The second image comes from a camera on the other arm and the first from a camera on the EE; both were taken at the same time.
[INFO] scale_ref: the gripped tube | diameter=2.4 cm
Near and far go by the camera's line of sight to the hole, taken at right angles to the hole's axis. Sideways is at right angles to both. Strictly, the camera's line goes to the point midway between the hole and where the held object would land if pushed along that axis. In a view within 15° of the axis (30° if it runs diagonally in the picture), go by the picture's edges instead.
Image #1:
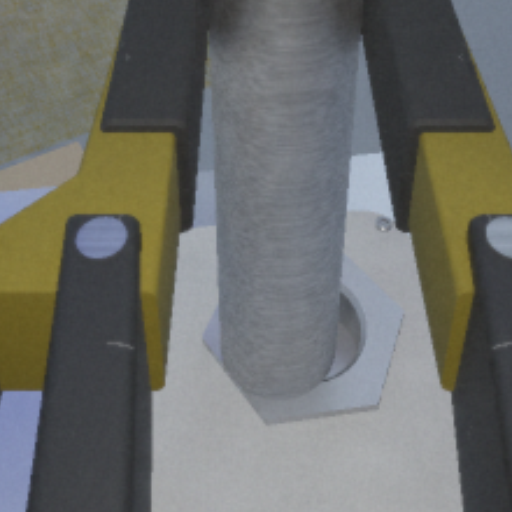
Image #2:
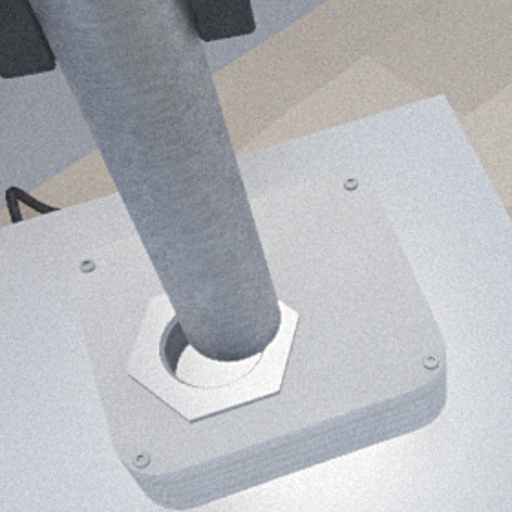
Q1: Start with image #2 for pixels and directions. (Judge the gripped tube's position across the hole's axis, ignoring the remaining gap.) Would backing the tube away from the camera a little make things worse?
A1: Yes

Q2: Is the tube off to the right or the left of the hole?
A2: It's off to the right.

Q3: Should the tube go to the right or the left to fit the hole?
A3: It should go to the left.
